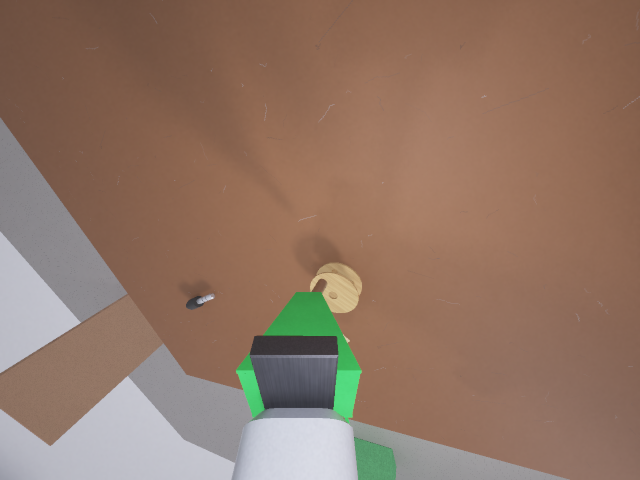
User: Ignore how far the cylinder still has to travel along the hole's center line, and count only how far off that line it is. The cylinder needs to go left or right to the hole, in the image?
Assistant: Right
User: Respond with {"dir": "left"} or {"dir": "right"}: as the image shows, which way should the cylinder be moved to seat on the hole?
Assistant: {"dir": "right"}
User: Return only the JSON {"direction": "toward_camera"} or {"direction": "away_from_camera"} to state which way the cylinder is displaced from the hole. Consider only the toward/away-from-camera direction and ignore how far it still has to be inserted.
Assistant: {"direction": "toward_camera"}
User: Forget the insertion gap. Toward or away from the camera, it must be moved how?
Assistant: Away from the camera
